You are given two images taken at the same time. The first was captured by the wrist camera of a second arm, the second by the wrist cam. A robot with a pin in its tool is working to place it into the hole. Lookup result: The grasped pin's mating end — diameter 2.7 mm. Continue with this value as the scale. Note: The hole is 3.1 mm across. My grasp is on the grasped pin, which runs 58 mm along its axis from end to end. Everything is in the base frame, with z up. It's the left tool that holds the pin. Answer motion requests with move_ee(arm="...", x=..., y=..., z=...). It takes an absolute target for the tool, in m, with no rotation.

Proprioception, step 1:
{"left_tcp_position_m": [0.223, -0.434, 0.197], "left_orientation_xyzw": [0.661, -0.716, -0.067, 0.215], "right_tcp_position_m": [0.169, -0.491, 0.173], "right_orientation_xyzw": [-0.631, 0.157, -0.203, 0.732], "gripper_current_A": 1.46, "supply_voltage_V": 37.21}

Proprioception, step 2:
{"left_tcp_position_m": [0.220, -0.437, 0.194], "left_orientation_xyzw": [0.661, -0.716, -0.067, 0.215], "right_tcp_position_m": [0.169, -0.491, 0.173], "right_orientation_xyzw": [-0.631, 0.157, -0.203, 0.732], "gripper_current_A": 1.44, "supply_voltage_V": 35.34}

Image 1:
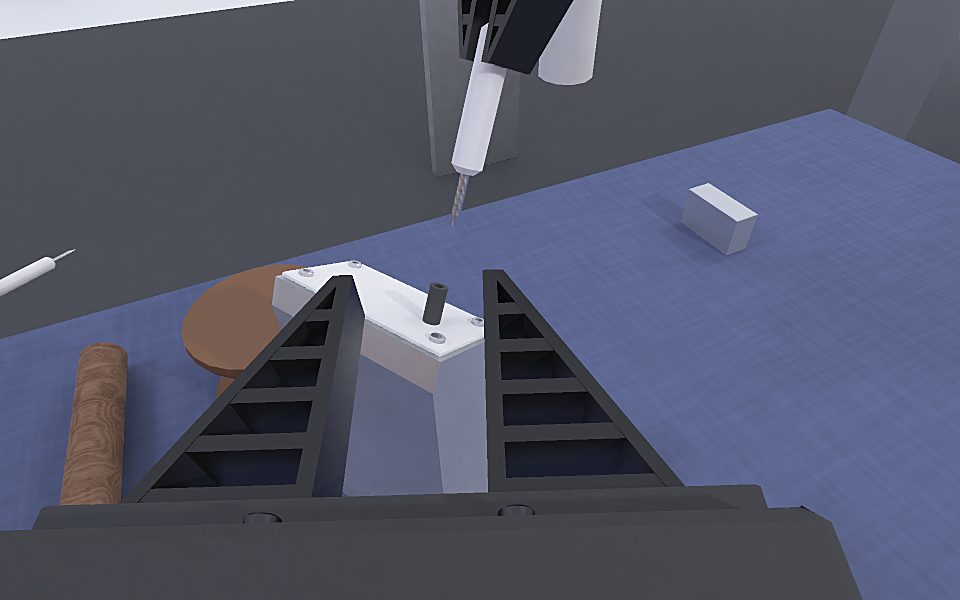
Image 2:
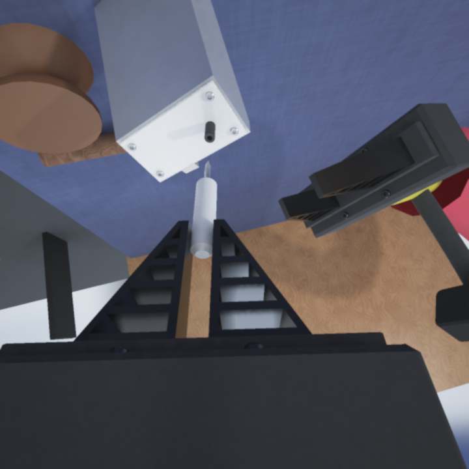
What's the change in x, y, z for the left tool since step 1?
[-0.003, -0.003, -0.003]

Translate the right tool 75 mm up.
move_ee(arm="right", x=0.169, y=-0.491, z=0.248)

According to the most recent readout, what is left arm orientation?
[0.661, -0.716, -0.067, 0.215]
